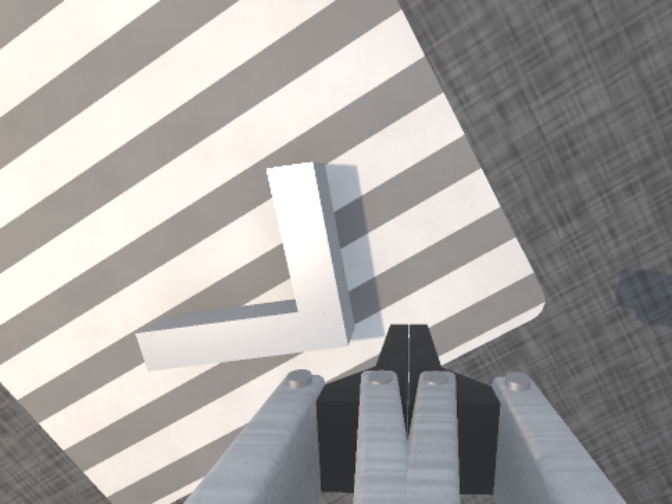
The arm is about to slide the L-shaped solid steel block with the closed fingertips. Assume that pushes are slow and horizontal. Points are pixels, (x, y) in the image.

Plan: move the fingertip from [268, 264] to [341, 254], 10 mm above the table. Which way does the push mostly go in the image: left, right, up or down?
right

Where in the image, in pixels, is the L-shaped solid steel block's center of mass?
[274, 294]

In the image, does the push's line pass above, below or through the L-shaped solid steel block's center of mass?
Above it

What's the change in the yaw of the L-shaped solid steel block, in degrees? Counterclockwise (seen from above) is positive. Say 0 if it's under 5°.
-12
